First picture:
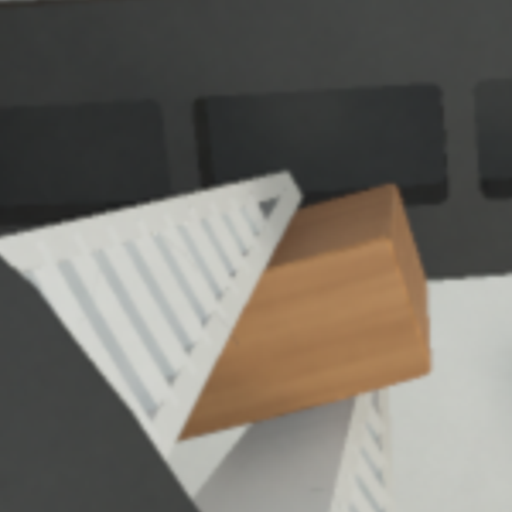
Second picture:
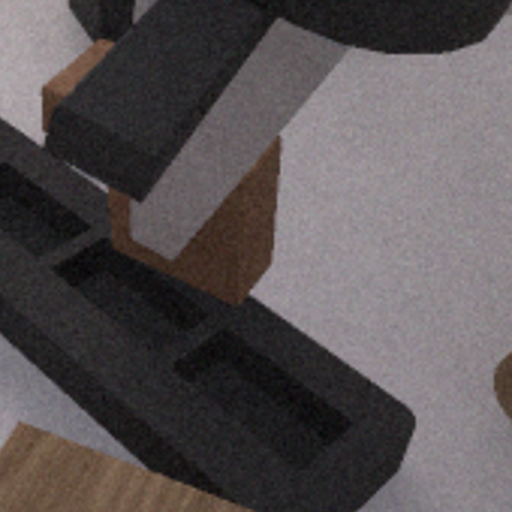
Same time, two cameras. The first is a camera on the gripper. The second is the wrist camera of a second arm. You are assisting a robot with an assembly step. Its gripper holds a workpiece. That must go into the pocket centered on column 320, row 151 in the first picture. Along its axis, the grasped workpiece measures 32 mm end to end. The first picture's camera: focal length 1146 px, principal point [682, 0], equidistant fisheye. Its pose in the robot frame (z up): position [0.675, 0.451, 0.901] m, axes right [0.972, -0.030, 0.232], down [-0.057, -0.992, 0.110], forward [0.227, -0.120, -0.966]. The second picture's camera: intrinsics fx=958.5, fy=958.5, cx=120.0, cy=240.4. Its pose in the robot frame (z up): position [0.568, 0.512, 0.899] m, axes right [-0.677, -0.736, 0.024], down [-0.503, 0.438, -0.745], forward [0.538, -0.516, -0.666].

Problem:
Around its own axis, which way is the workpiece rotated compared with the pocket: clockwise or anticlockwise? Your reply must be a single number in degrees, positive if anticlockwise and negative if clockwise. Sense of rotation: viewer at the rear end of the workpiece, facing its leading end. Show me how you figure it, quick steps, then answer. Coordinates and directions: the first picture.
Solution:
Across its leading end, its midline runs from [183, 300] to [412, 237]
Matched to the pocket, that would run from [178, 275] to [417, 262]
So it's rolled about 12° anticlockwise
=> 12
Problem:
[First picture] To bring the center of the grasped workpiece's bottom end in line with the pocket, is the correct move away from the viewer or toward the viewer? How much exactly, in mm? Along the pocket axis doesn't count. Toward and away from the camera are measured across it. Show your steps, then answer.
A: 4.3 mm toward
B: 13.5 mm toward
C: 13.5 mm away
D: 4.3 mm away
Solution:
The first picture: leading end at [296, 270], pocket at [320, 151]
The second picture: leading end at [191, 255], pocket at [128, 291]
Let g be the gap along the axis, d the offset away from the first picture's camera, and s the offset to the right in the first picture
s ≈ 1.1 mm
In the first picture it looks 14.2 mm out along the axis: 0.25 g + 0.97 d - 0.02 s = 14.2
In the second picture it looks 7.6 mm out along the axis: 0.71 g + 0.28 d + 0.65 s = 7.6
Solving: g = 4.4 mm, d = 13.5 mm
=> B
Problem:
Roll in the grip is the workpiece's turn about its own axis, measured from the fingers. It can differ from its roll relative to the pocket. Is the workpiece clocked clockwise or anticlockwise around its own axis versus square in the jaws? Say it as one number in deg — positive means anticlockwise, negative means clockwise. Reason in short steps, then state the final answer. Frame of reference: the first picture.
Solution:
Across its leading end, its midline runs from [183, 300] to [412, 237]
Square in the fingers, that would run from [192, 319] to [404, 217]
So it's rolled about 10° clockwise
=> -10
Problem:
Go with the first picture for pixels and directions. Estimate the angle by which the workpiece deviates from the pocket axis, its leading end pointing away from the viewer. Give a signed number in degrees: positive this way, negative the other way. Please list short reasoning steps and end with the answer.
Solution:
Leading end at [296, 270]
30 mm back along its center line: [264, 343]
If it were straight, that would be at [269, 377]
The difference has a component of 31.0 px toward the viewer
At about 9.62 px/mm, that's 31.0 / 9.62 = 3.2 mm
Its rear end leans asin(3.2 / 30) = 6° that way, so its leading end points away from the viewer
=> 6
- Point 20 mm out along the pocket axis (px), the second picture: [131, 212]
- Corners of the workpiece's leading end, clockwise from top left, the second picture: [149, 207], [273, 262], [237, 308], [111, 248]
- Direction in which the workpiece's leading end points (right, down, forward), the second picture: [0.06, 0.69, 0.72]
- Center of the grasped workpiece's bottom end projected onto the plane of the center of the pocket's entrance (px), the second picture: [189, 271]
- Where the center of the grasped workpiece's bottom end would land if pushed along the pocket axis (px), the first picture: [299, 257]
